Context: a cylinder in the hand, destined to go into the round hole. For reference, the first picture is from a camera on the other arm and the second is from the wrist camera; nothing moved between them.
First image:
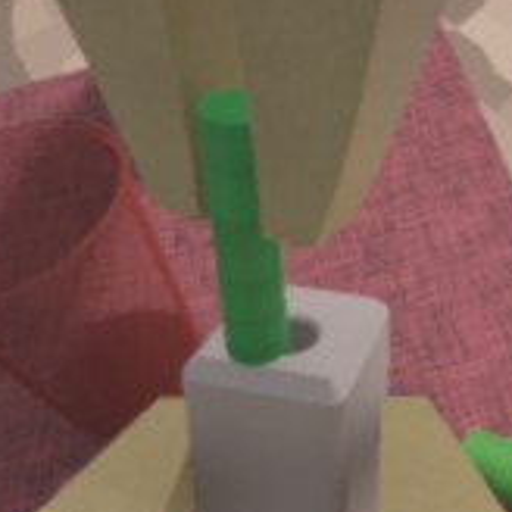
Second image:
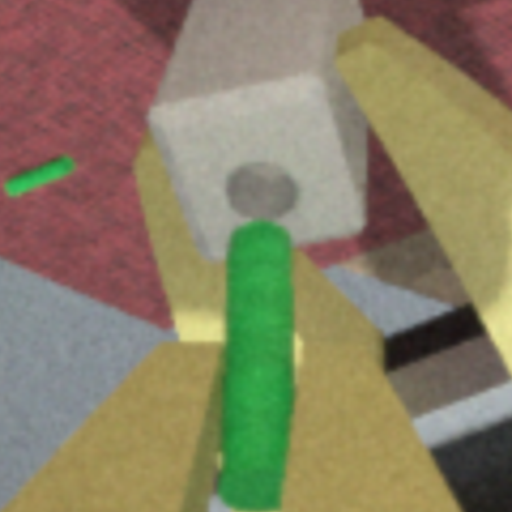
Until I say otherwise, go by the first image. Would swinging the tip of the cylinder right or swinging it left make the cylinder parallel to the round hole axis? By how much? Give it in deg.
1.1° left
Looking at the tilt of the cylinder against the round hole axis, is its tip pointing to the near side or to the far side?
far side
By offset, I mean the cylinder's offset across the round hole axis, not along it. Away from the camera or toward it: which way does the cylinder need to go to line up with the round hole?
away
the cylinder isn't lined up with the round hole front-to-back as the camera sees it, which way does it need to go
back, away from the camera
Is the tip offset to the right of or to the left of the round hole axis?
left
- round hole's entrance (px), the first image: (285, 333)
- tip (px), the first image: (257, 343)
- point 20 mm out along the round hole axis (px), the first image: (279, 168)
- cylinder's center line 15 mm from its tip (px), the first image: (247, 230)
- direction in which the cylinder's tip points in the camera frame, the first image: [-0.03, 0.84, 0.54]
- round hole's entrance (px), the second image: (261, 196)
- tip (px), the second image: (259, 243)
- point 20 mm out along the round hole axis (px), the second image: (237, 324)
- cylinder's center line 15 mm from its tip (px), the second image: (259, 359)
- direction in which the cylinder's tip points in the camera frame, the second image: [-0.08, -0.57, 0.82]
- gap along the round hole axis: 1.5 mm
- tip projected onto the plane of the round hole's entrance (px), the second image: (261, 235)
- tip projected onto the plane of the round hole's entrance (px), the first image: (257, 355)
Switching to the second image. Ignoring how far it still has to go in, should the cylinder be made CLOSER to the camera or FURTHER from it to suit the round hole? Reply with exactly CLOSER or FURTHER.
CLOSER
